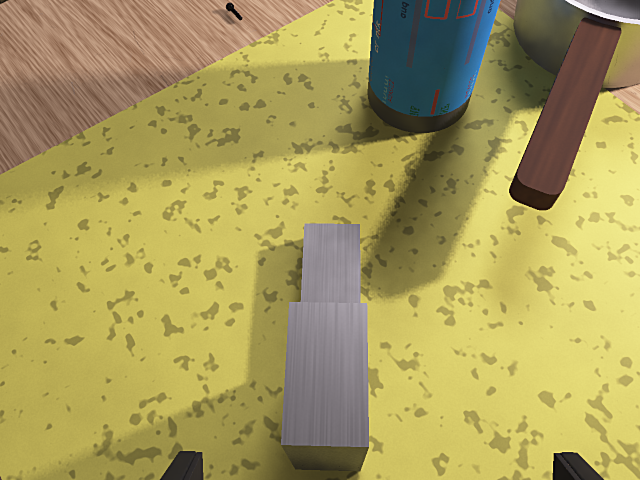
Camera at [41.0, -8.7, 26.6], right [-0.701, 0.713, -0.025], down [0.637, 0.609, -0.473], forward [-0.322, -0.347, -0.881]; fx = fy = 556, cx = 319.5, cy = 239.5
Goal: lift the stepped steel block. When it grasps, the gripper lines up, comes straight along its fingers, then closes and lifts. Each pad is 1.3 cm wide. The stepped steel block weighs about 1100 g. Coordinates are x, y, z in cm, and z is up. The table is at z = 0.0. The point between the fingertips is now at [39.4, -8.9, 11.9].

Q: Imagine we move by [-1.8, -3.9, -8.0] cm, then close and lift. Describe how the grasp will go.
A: It's held firmly, and lifts cleanly.

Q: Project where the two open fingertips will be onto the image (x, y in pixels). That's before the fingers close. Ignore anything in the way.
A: [217, 388] and [426, 388]

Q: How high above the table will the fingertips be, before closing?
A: 3.8 cm
